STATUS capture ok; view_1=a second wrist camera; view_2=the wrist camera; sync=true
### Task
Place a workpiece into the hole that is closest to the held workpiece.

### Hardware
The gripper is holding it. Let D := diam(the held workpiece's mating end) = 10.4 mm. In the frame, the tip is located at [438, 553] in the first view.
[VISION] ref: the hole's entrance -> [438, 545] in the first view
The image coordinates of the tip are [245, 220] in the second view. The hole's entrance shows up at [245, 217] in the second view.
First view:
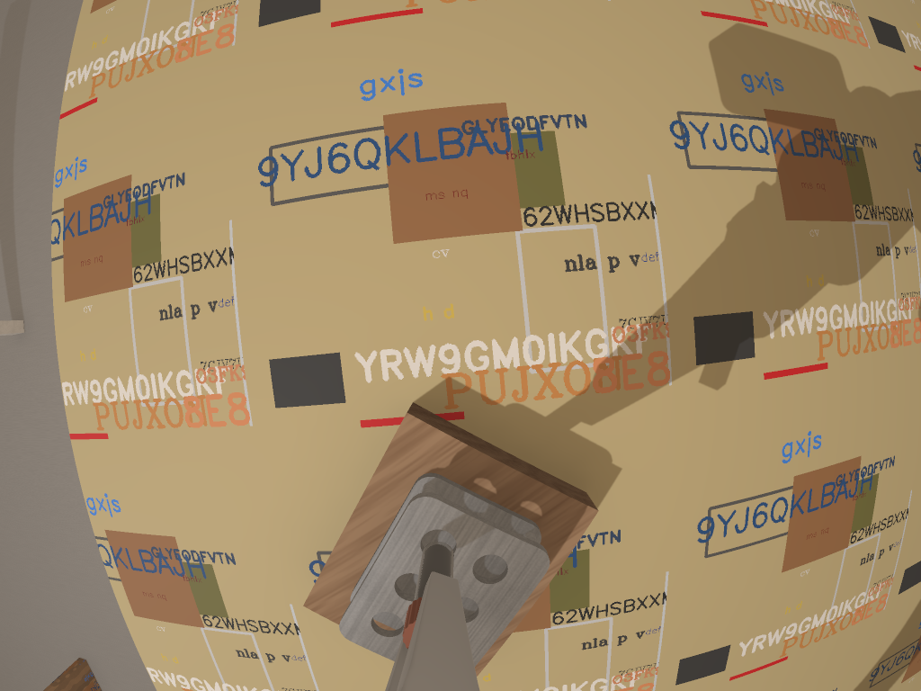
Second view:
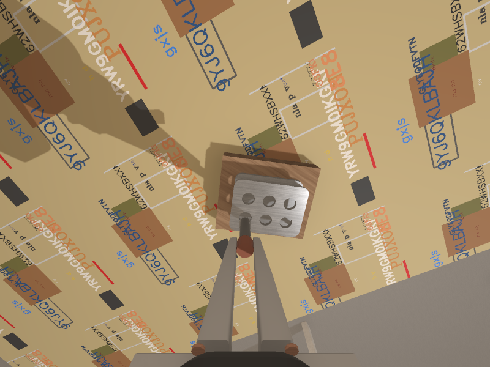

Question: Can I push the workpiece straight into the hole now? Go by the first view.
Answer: Yes. It's lined up and straight, so guide it straight in.
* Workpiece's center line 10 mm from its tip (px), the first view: [436, 568]
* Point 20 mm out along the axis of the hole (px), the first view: [434, 574]
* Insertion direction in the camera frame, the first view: [0.02, -0.06, 1.00]
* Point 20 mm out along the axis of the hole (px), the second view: [245, 228]
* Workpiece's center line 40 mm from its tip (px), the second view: [245, 245]
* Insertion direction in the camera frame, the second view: [0.00, -0.31, 0.95]
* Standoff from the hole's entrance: 7 mm
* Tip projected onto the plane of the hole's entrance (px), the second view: [245, 217]
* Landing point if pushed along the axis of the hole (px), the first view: [439, 544]
